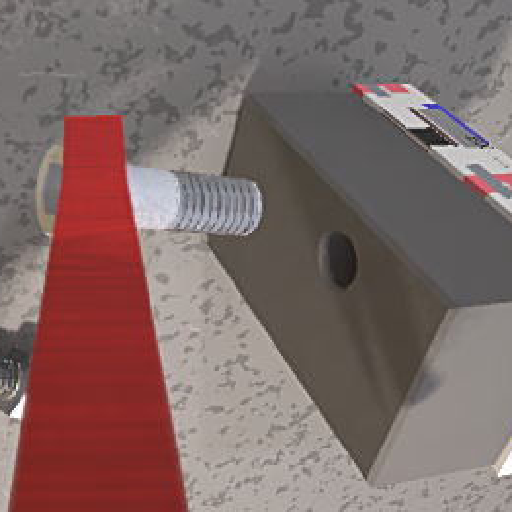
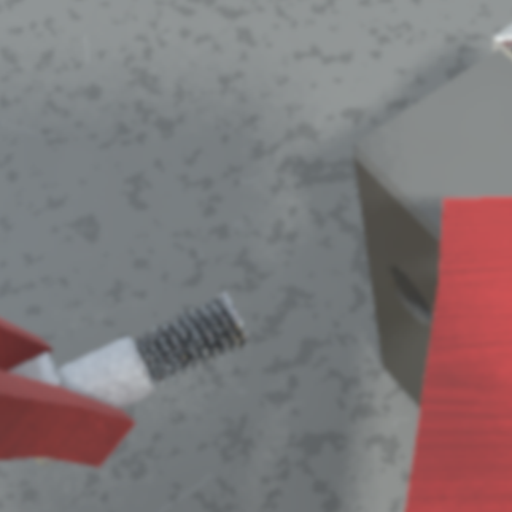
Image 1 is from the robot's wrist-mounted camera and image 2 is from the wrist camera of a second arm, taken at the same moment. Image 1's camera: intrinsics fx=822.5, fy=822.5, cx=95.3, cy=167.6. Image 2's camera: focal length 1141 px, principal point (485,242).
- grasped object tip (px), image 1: (245,207)
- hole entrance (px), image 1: (336,259)
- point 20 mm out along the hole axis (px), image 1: (259,266)
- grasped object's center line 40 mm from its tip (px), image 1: (67,190)
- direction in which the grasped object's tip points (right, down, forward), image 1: [0.90, 0.10, 0.43]
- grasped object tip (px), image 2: (236,318)
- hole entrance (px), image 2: (408,294)
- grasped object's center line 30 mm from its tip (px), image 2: (87,390)
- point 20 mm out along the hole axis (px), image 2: (326,354)
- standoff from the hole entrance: 28.7 mm
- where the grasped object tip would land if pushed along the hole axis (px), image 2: (355,236)
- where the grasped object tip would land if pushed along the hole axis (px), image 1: (362,201)
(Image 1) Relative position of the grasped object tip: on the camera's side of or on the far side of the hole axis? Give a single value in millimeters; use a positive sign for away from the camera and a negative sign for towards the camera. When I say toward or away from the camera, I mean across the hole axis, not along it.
-11.4
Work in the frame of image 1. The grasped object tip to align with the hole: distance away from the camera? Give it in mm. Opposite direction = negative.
11.4
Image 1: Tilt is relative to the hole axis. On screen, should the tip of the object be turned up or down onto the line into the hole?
up
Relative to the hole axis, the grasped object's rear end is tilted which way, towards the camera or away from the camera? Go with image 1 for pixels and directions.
towards
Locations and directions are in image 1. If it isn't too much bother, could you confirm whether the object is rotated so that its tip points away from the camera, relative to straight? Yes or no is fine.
Yes
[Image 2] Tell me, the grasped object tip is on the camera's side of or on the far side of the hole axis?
far side
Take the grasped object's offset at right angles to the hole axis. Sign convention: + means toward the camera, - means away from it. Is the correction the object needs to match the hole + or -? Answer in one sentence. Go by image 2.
The correction is +.
